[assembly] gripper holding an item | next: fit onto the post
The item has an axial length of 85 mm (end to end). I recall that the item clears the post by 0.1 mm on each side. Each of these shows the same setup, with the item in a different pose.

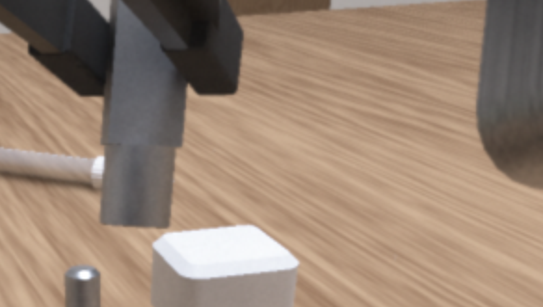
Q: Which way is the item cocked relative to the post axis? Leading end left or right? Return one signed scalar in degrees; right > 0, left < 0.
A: -4
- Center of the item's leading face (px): (134,225)
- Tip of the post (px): (82,268)
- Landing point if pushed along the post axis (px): (133,262)
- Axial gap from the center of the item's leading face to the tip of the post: 0.008 m

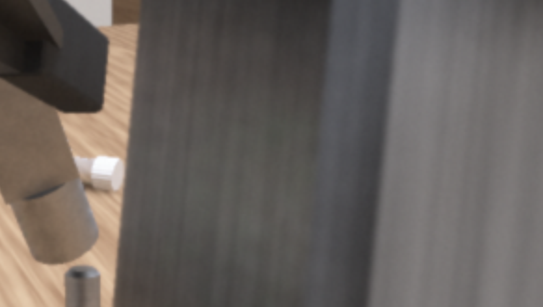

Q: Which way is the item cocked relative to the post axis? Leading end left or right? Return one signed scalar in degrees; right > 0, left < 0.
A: +17
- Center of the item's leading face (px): (64,242)
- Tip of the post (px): (82,268)
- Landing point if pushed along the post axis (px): (65,271)
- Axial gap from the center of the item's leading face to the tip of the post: 0.007 m

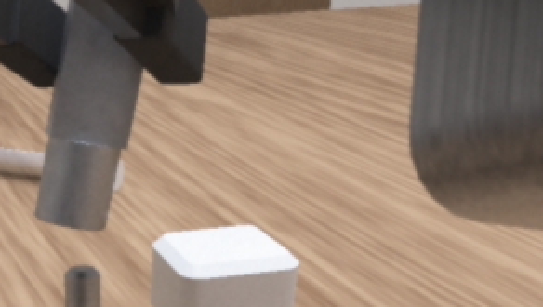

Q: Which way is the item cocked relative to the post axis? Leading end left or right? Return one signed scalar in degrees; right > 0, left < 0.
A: -12
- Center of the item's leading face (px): (69,222)
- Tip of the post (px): (82,268)
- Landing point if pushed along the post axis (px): (70,272)
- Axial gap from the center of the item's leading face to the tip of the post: 0.011 m

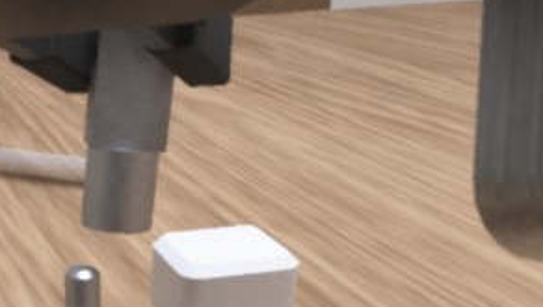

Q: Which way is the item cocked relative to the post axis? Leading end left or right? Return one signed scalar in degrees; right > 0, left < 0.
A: -6
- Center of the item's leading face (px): (115,226)
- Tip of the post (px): (82,268)
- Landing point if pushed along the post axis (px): (115,264)
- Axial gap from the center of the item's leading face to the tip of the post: 0.009 m

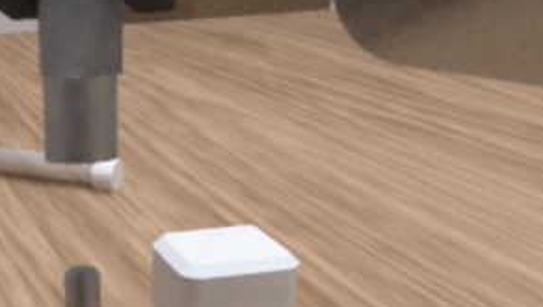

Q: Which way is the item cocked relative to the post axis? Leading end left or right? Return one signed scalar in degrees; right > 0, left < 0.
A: 0
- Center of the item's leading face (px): (81,159)
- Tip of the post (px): (82,268)
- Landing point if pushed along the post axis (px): (82,268)
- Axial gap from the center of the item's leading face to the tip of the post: 0.024 m

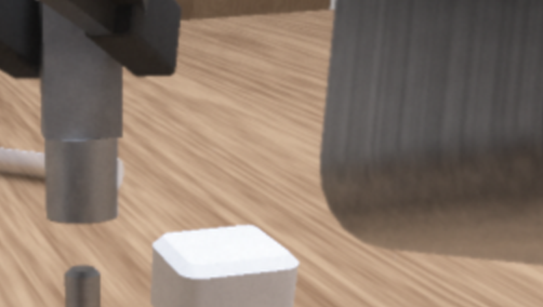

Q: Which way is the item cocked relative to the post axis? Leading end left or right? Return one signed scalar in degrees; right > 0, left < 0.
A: 0
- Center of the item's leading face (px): (81,217)
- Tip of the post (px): (82,268)
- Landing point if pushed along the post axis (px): (82,268)
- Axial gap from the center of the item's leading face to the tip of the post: 0.011 m

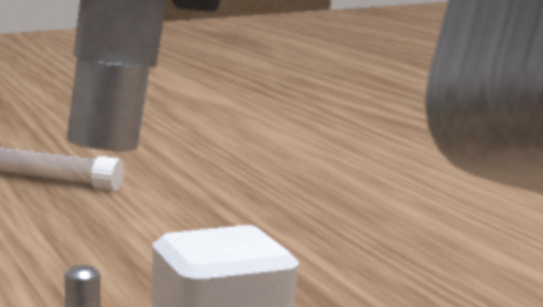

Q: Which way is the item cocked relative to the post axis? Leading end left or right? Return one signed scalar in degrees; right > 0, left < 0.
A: -8
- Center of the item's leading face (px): (101,144)
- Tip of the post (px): (82,268)
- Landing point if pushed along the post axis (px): (102,263)
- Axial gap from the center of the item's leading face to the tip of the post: 0.027 m

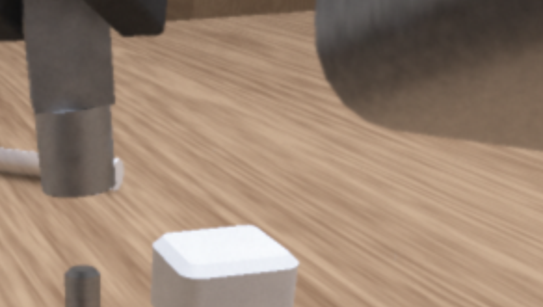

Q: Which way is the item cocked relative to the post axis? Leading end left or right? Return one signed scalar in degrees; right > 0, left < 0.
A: +4
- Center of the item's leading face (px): (78,187)
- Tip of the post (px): (82,268)
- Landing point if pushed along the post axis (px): (79,274)
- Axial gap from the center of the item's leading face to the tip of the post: 0.019 m
